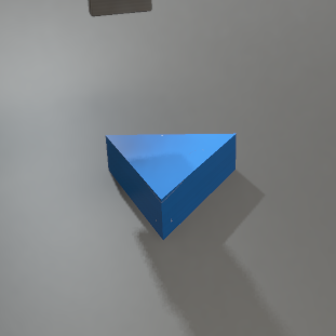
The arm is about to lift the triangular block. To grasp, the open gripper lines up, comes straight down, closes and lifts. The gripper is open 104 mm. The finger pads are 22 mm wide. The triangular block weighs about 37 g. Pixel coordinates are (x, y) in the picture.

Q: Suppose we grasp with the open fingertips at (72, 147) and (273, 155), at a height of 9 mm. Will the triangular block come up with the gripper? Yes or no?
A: Yes
